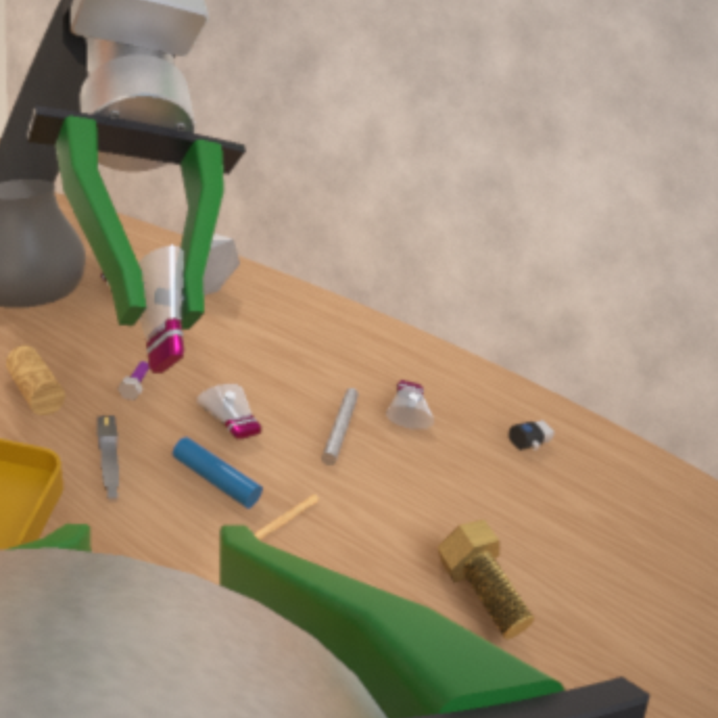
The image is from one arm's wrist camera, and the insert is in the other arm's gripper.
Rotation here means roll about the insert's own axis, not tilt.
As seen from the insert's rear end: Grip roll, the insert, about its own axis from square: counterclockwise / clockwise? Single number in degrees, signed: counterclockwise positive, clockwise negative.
8
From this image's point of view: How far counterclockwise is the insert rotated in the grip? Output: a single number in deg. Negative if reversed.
-8
